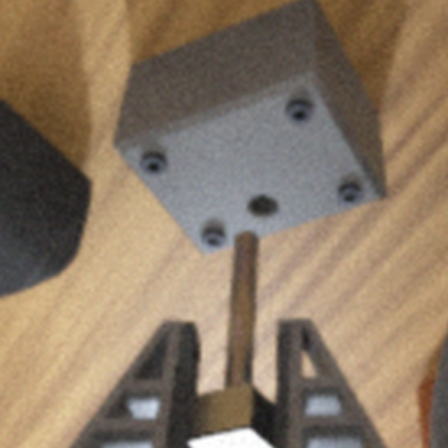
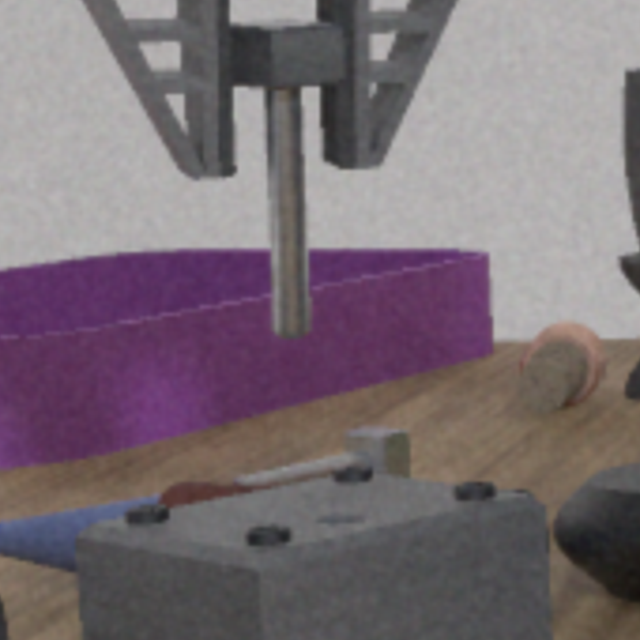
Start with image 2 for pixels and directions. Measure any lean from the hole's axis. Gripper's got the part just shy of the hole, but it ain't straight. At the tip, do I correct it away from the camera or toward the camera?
Toward
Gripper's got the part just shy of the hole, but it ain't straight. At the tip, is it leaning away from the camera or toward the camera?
Away
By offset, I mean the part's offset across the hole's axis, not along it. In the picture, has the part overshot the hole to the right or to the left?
It has overshot to the left.
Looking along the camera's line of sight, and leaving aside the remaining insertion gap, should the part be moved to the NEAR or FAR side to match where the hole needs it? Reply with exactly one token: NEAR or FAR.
NEAR
